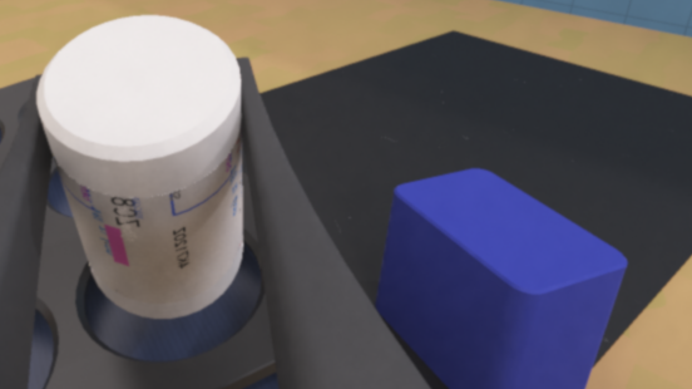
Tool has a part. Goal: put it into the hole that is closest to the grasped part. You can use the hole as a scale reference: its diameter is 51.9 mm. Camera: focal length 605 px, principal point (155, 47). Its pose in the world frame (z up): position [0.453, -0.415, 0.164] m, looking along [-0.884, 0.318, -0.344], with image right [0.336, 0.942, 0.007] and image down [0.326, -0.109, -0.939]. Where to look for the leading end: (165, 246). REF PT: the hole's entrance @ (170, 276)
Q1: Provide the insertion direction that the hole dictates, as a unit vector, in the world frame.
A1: [0.00, 0.21, -0.98]
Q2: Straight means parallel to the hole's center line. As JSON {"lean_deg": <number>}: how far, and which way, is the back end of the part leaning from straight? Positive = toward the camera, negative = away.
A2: {"lean_deg": 17}
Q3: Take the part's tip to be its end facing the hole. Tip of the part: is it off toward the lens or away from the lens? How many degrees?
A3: Away from the lens, 17°
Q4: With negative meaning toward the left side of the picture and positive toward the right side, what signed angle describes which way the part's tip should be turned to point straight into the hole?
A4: +2°
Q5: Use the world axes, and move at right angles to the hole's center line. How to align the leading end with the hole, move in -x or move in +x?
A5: +x
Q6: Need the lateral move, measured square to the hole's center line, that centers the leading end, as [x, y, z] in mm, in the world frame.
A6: [4.2, -1.6, -0.3]
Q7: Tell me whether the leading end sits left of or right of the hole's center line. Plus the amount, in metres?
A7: 0.001 m right
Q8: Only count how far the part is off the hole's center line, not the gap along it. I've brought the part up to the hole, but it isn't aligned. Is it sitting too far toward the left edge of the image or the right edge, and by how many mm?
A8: The right edge, 1 mm
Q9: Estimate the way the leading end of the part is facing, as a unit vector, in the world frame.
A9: [-0.29, 0.22, -0.93]
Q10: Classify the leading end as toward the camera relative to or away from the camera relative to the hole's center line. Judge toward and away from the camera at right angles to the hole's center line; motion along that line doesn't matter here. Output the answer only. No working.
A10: away
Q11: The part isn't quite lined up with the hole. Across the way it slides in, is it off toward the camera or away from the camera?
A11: away
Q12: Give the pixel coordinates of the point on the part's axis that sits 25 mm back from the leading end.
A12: (157, 194)
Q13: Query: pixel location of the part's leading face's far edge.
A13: (152, 190)
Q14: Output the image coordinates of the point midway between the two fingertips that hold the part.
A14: (143, 82)
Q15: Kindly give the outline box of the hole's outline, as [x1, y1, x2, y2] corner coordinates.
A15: [82, 215, 259, 355]
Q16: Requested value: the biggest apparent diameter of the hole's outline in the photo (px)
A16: 181
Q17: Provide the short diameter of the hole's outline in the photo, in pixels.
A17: 135
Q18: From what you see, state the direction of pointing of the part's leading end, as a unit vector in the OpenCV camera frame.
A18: [0.10, 0.75, 0.65]
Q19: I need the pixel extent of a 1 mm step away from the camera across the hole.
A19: 2.6
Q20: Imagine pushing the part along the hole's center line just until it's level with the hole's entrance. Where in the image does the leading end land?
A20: (170, 264)
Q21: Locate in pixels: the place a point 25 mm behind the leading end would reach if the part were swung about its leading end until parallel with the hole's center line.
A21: (148, 176)
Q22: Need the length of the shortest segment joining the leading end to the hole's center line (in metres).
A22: 0.004
